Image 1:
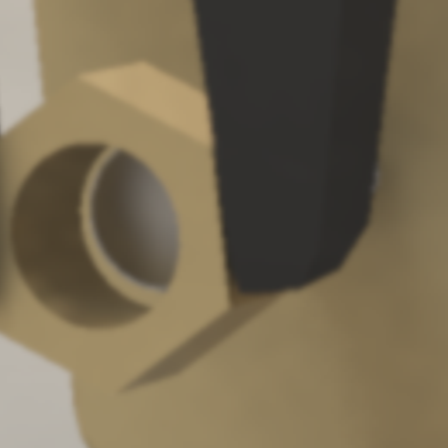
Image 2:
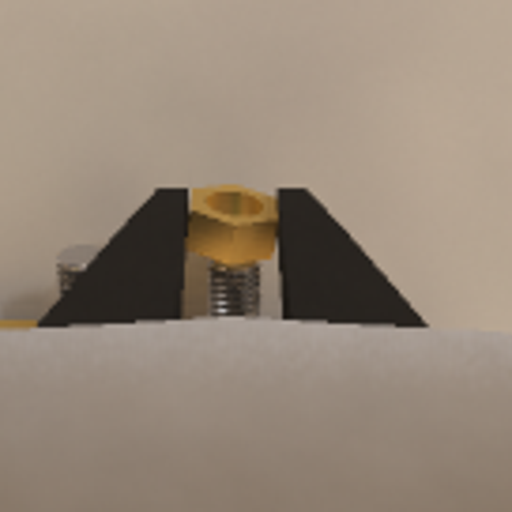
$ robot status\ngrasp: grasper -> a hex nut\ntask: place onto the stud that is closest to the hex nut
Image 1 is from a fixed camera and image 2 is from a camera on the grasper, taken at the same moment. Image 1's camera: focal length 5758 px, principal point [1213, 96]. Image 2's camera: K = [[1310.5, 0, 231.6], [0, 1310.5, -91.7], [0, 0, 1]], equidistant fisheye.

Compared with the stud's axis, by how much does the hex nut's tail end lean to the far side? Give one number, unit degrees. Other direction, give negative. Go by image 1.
7
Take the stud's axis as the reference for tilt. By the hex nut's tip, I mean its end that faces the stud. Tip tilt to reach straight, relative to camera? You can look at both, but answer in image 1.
7° away from the camera.
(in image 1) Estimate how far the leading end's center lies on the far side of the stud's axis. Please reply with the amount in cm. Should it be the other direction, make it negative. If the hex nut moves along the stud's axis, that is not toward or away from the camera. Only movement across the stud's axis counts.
-0.1
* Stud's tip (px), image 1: [163, 212]
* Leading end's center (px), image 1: [164, 217]
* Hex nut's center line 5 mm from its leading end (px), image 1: [96, 235]
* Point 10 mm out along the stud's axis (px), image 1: [58, 246]
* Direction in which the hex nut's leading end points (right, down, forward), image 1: [0.30, -0.10, 0.95]
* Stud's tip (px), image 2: [234, 257]
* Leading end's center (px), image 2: [229, 244]
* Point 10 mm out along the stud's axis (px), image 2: [234, 176]
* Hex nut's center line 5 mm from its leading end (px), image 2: [234, 204]
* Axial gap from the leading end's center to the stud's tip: 0.2 cm
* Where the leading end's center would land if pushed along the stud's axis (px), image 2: [229, 257]
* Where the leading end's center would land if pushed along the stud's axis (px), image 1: [180, 212]
